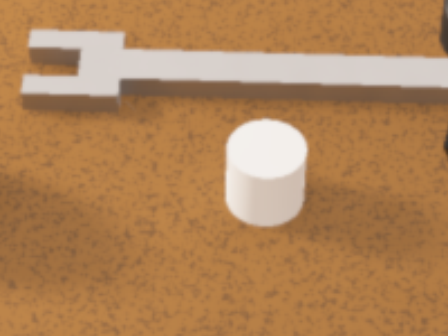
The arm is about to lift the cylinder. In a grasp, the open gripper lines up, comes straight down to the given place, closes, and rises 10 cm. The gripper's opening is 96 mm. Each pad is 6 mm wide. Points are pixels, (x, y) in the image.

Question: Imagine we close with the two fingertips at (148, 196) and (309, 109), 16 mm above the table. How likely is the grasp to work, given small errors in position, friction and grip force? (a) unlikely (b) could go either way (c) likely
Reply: a
